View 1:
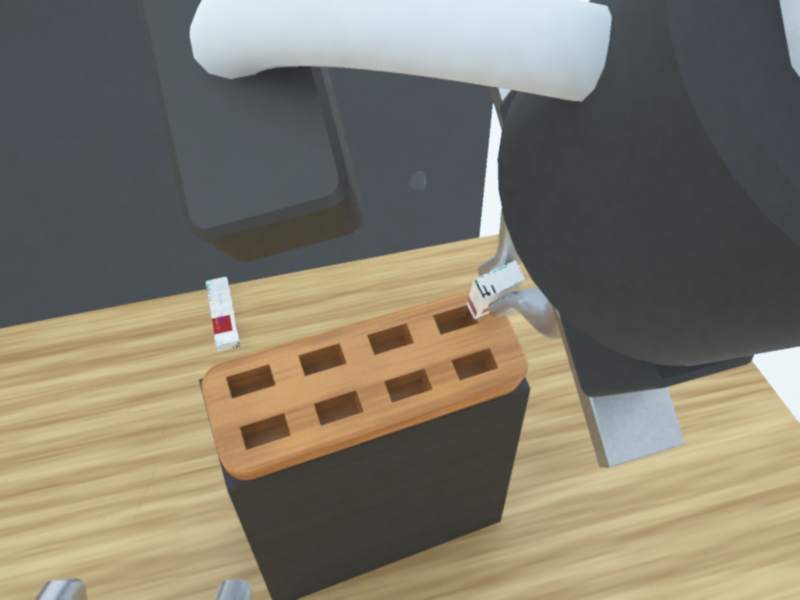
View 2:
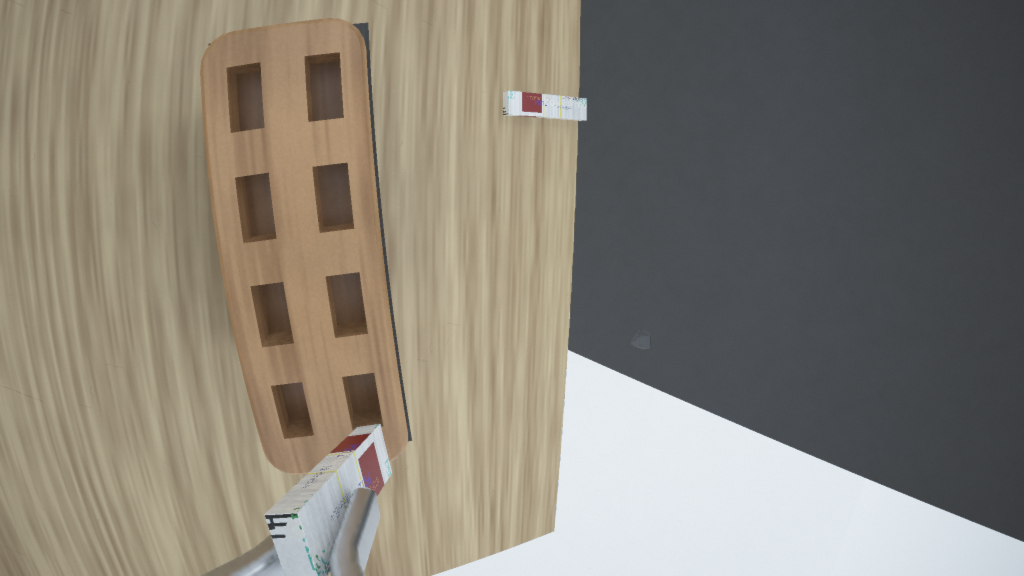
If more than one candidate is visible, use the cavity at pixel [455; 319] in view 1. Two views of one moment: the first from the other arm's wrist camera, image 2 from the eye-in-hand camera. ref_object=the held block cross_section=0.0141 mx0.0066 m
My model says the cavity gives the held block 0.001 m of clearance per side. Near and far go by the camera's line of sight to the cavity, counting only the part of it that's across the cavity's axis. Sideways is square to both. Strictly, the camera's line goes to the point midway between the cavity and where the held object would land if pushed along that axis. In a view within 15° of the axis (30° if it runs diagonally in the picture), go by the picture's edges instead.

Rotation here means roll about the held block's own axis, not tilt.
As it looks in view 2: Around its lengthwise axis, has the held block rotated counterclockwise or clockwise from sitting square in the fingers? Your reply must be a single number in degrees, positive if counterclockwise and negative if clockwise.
11

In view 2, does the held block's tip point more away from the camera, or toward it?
away

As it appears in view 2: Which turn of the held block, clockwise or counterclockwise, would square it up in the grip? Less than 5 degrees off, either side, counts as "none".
clockwise
